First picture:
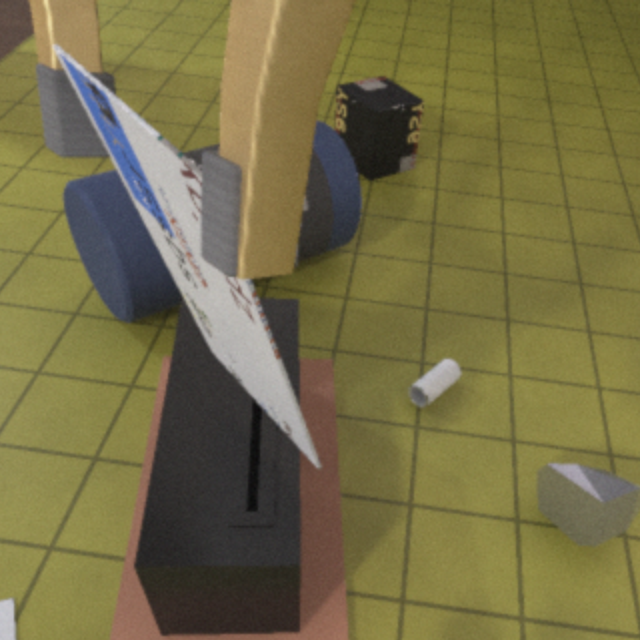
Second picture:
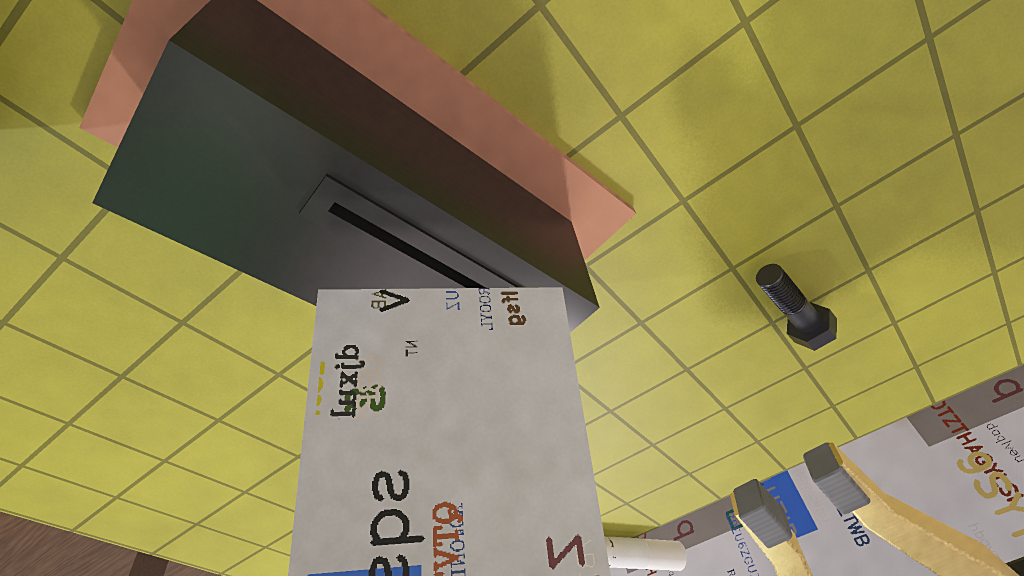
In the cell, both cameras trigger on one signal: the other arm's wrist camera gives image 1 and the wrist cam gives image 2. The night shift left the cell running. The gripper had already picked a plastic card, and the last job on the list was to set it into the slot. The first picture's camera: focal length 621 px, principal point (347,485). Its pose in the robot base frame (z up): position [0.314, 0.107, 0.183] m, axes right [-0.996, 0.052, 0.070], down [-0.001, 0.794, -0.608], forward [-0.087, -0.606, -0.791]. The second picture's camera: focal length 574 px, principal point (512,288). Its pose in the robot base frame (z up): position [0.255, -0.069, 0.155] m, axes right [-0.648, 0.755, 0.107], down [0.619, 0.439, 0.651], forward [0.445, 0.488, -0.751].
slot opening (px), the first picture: (255,433)
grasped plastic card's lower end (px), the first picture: (263,406)
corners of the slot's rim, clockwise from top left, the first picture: (254,368), (263,368), (257,511), (246,511)
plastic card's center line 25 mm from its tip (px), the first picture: (237,349)
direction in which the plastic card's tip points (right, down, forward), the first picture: [0.14, 0.45, 0.88]
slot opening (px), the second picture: (437,265)
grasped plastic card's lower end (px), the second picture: (444,288)
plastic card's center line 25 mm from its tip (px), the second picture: (448,393)
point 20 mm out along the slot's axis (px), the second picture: (437,324)
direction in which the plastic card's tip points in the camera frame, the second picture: [-0.09, -0.84, 0.54]
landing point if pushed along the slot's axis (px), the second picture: (443,258)
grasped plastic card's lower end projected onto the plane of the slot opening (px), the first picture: (265,433)
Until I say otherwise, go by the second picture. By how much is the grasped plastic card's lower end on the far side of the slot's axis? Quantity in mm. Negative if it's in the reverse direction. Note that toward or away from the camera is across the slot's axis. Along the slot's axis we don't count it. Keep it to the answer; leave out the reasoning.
-2.2
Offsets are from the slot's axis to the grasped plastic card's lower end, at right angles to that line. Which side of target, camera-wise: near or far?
Near.
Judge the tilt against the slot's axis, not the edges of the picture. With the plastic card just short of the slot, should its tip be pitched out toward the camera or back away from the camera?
Back away from the camera
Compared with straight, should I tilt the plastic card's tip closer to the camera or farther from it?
Farther from the camera.
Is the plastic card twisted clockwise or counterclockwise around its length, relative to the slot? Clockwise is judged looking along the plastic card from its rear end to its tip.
counterclockwise
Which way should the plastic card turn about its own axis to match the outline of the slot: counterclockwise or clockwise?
clockwise
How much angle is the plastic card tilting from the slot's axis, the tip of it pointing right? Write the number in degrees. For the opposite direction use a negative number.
-1
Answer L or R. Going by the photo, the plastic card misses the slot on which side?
R
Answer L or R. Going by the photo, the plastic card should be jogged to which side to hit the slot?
L
